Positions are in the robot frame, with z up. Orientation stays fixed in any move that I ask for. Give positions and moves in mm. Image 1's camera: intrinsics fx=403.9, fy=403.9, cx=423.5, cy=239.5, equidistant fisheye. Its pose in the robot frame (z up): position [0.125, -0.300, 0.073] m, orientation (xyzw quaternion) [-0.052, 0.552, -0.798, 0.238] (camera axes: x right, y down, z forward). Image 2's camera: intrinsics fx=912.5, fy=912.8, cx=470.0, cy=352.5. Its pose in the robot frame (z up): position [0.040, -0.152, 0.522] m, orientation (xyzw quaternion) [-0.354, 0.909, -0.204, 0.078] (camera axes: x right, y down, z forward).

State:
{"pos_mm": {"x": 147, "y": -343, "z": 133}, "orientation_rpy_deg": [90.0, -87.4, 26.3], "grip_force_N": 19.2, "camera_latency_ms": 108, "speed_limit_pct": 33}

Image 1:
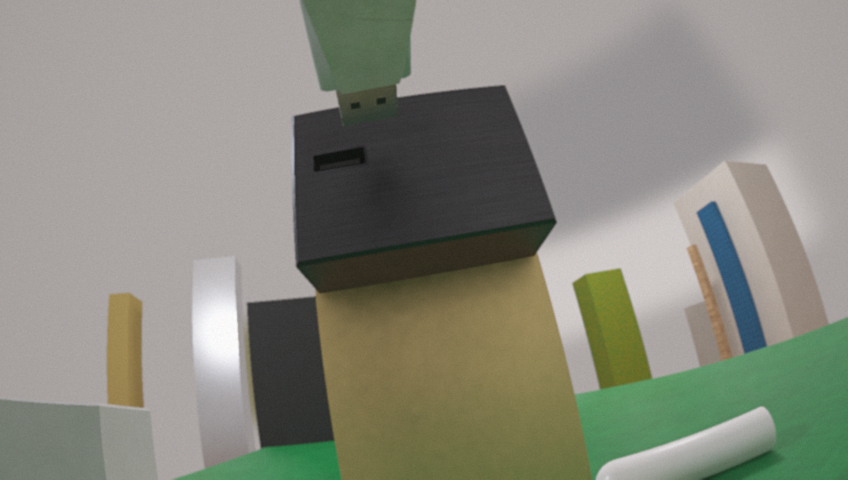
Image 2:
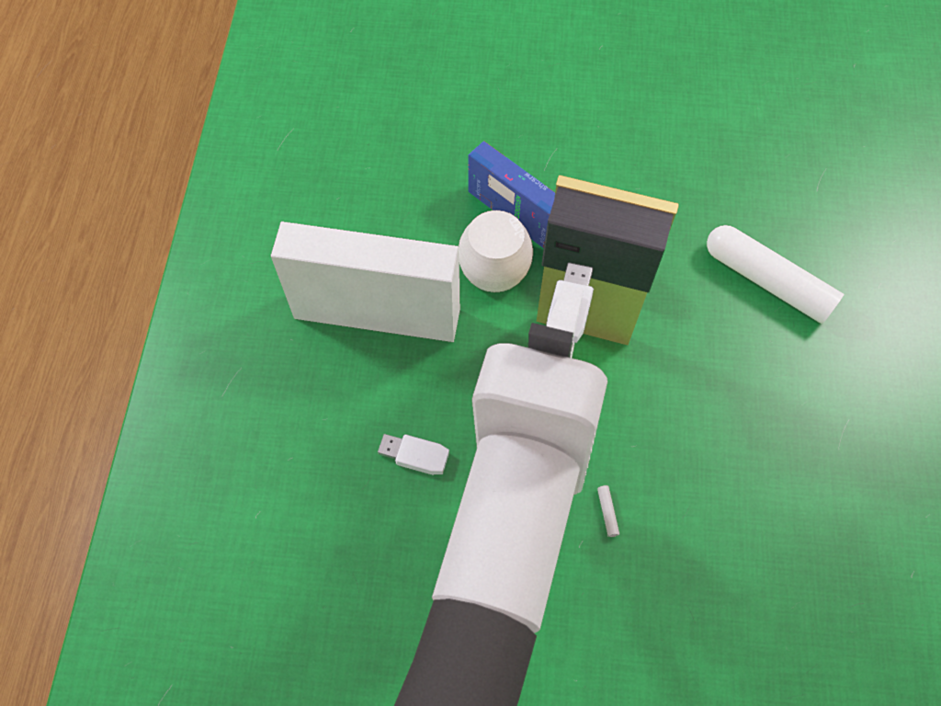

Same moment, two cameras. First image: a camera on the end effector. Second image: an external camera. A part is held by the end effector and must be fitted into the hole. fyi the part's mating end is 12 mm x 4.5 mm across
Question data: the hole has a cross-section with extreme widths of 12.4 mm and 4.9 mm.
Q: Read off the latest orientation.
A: [90.0, -87.4, 26.3]
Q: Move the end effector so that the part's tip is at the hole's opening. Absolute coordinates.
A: {"x": 160, "y": -349, "z": 131}
